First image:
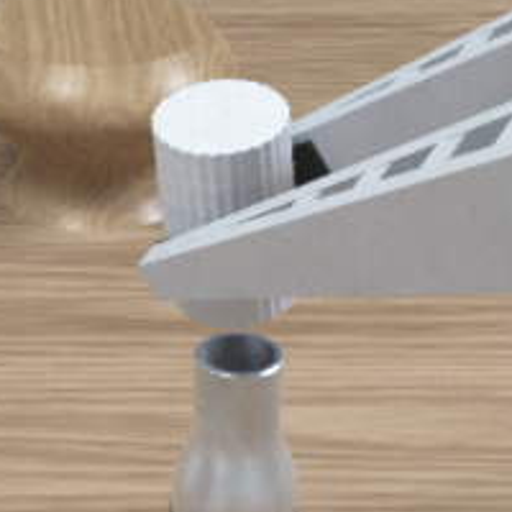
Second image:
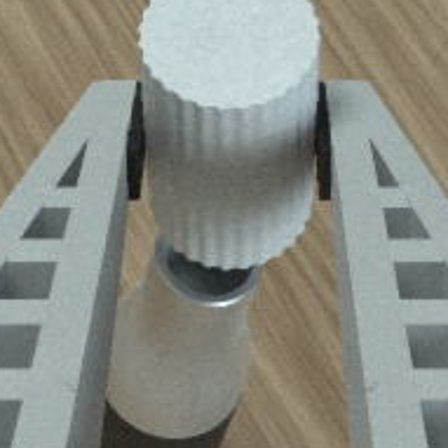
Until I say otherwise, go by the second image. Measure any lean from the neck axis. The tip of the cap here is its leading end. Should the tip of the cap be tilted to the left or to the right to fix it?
The tip should be tilted to the left.

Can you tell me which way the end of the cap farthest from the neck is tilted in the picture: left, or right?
Left

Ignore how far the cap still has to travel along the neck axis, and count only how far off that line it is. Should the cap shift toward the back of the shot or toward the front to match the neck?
Toward the front
